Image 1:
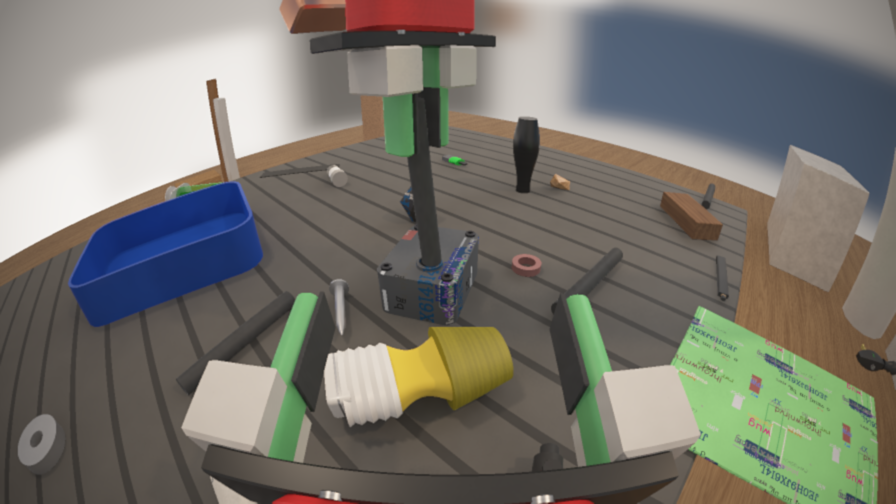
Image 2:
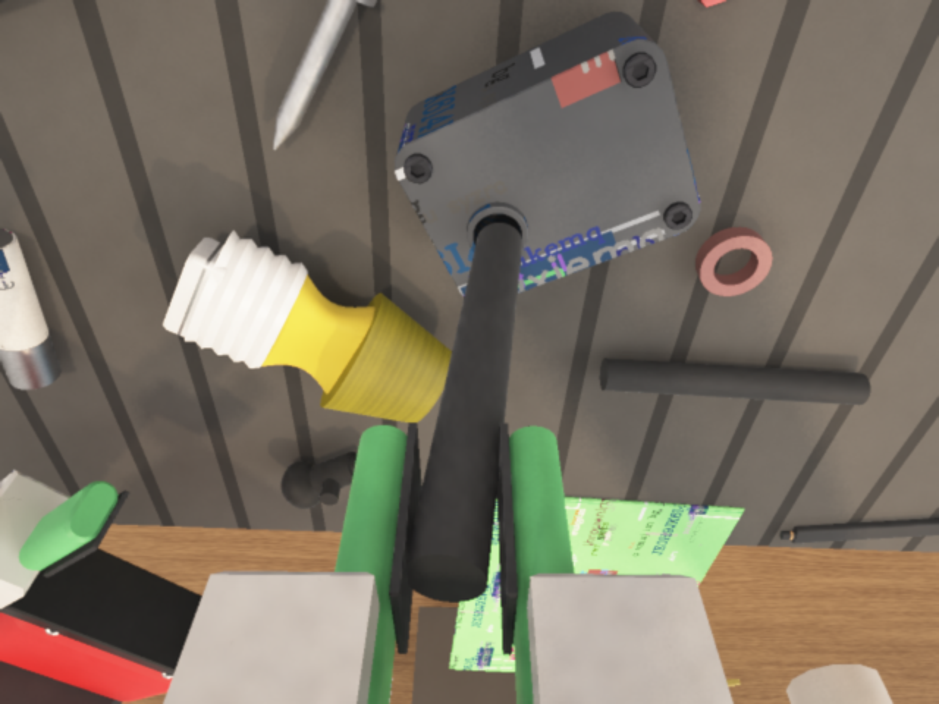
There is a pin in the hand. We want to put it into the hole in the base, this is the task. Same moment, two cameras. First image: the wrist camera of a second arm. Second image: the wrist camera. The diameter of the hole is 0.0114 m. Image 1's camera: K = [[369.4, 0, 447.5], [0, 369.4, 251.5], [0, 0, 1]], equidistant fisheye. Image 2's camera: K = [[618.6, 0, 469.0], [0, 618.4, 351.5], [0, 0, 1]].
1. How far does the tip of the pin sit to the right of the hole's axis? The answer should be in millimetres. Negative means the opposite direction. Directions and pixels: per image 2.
0
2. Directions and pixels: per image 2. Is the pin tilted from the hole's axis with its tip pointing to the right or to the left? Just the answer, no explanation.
right
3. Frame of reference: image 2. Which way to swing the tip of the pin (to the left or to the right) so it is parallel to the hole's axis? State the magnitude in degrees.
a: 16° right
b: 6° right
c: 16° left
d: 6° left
d
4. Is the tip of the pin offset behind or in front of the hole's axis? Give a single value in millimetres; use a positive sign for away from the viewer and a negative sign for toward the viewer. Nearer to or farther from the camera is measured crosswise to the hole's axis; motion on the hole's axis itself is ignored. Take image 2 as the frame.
2
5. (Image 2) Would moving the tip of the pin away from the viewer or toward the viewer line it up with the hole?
toward
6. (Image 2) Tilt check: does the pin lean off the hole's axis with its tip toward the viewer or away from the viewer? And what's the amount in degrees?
away, 1°
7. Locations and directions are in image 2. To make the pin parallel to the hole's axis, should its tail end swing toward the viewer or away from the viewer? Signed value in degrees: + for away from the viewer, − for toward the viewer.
1
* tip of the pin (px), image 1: (432, 260)
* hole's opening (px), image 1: (429, 260)
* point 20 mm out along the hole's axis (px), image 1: (428, 227)
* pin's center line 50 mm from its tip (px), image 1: (420, 174)
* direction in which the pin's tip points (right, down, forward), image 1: [0.08, 0.81, 0.58]
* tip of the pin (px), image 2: (499, 243)
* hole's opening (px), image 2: (497, 235)
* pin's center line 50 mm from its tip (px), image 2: (476, 388)
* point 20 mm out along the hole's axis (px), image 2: (500, 283)
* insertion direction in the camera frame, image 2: [0.01, -0.63, 0.78]
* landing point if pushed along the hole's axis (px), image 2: (499, 242)
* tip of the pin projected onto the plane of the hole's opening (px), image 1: (432, 261)
